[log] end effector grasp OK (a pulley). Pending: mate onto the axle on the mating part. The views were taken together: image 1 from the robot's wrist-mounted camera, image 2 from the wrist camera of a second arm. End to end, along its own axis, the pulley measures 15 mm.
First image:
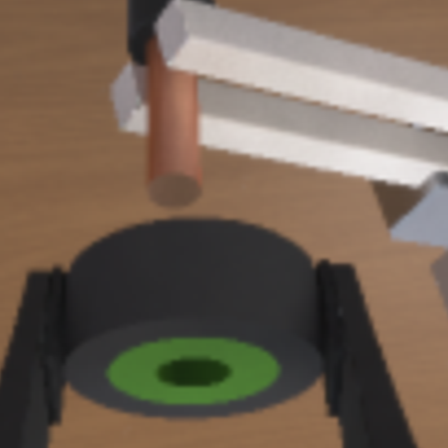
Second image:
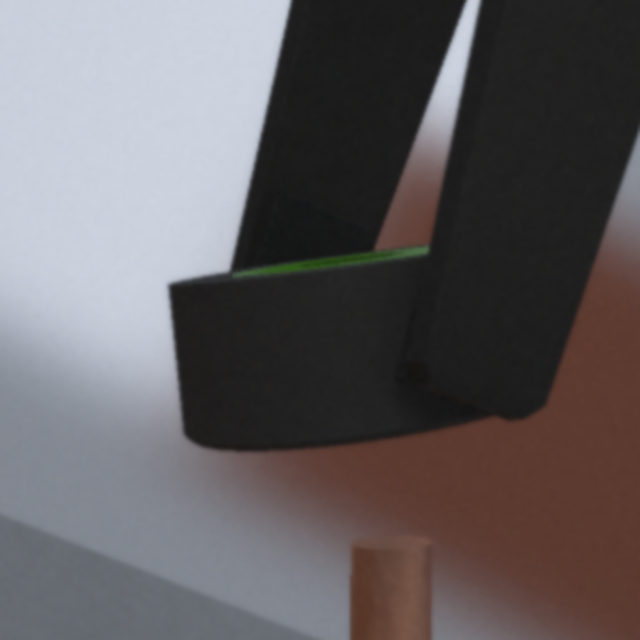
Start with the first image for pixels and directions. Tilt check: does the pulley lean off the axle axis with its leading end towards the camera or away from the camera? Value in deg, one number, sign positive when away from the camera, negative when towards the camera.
-8
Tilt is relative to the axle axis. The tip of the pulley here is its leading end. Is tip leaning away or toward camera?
toward
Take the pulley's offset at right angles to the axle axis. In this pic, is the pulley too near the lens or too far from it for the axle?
Too far
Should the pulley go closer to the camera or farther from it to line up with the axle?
Closer
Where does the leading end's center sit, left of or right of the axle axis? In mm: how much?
right, 2.2 mm
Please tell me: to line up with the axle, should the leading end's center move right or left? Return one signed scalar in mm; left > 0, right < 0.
2.2
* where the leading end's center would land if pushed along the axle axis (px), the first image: [189, 206]
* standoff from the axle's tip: 13.2 mm
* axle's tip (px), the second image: [391, 542]
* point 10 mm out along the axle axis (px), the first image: [175, 244]
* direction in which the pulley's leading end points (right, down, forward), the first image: [-0.03, -0.88, 0.48]
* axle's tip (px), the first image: [174, 191]
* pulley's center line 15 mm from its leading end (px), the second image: [352, 261]
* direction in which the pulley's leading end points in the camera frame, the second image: [0.12, 0.99, -0.09]
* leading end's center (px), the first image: [191, 276]
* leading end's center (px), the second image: [370, 411]
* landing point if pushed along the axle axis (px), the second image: [368, 549]
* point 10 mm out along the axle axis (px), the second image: [392, 440]
